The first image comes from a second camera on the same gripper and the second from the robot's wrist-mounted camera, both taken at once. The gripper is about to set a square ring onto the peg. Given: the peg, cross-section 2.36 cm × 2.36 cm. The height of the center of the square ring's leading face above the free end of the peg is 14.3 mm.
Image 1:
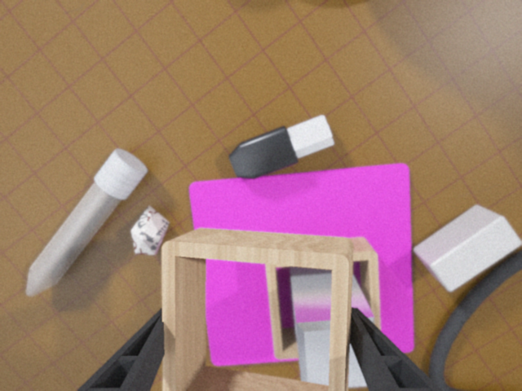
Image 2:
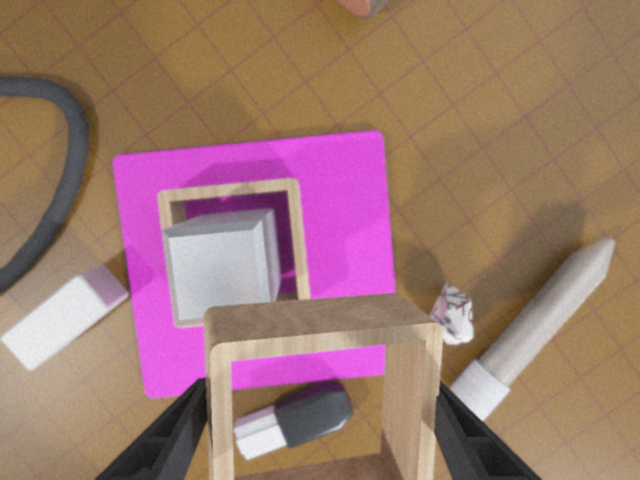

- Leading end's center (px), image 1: [268, 311]
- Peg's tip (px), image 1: [338, 358]
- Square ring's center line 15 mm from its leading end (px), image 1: [252, 334]
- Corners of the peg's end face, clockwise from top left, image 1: [303, 331], [369, 327], [372, 385], [308, 389]
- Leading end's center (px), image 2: [306, 391]
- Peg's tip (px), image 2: [216, 275]
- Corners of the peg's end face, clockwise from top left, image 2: [169, 238], [253, 229], [262, 311], [179, 319]
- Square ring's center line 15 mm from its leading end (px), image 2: [326, 431]
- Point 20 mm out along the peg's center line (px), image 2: [198, 294]
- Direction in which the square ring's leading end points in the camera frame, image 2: [-0.27, -0.21, 0.94]
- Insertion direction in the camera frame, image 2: [-0.03, -0.11, 0.99]
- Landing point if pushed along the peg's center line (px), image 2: [306, 367]
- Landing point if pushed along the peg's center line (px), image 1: [269, 288]
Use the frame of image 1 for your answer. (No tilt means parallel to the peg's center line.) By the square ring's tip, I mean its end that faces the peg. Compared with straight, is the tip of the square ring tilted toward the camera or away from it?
The tip is tilted 8° away from the camera.
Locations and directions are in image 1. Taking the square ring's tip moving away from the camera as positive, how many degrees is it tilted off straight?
8°
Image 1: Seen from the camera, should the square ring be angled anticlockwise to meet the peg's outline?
Yes
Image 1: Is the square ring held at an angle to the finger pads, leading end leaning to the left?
No
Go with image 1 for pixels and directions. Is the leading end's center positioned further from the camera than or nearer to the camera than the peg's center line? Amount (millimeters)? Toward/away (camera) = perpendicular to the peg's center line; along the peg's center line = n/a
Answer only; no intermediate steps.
Nearer, 26 mm
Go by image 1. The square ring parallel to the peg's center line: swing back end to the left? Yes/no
No
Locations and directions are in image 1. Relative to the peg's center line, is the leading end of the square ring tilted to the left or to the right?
Right
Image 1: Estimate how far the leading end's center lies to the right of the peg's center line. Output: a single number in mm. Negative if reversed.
-17
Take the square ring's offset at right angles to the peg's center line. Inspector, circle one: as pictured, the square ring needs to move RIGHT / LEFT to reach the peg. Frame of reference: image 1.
Right
